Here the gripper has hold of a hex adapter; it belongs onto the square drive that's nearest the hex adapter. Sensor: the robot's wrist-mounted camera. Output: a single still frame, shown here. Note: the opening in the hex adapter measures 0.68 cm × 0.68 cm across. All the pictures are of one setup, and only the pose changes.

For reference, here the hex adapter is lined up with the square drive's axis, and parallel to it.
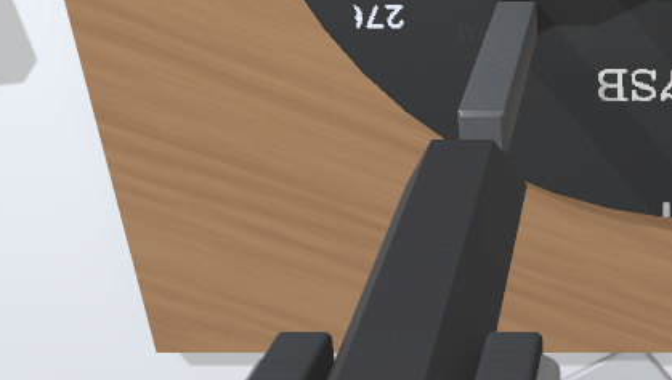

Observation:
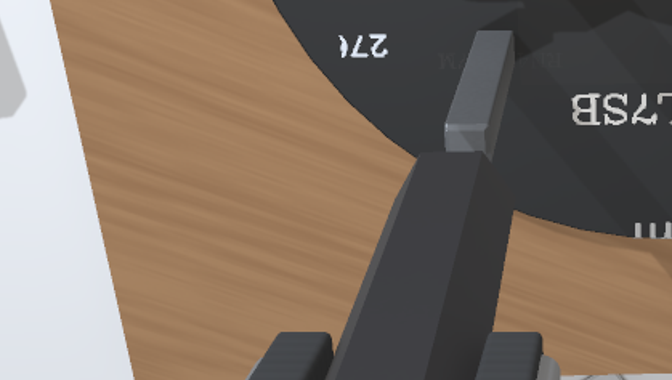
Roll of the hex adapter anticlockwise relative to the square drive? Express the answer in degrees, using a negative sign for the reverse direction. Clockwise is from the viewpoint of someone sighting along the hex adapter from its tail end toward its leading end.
0.3

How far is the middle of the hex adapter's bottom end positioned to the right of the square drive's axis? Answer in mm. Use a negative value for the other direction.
0

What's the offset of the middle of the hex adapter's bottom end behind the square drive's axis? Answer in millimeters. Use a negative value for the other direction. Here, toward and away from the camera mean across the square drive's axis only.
-3
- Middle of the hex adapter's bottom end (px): (455, 196)
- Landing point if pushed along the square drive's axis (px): (475, 126)
